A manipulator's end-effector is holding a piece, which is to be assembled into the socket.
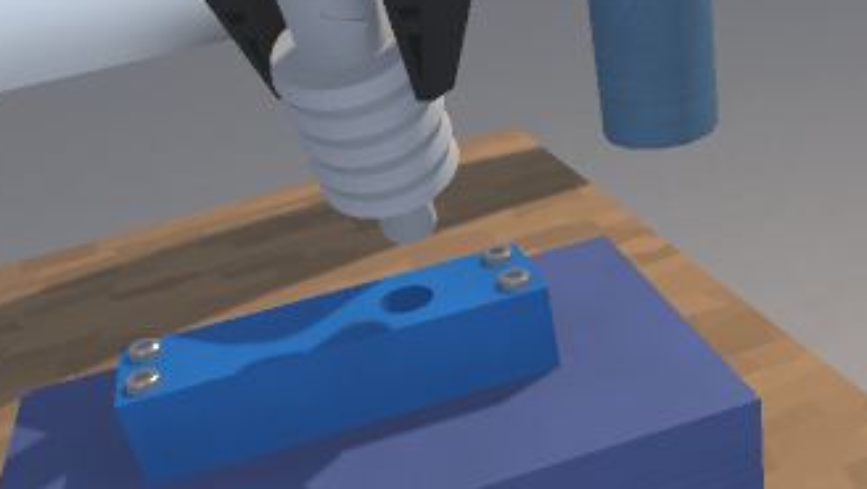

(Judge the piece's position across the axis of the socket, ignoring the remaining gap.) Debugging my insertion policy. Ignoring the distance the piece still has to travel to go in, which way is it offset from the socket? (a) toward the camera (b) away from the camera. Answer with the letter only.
a
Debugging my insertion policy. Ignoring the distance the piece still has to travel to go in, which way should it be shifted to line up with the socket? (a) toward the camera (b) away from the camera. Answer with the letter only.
b
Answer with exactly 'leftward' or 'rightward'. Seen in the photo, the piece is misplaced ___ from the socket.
rightward
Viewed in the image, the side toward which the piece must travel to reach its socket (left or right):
Left
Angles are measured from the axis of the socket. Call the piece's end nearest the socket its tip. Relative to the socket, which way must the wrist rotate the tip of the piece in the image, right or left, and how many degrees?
Left, 5 degrees
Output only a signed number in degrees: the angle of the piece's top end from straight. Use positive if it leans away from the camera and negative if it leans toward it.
-20
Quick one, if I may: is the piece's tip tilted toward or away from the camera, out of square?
Away
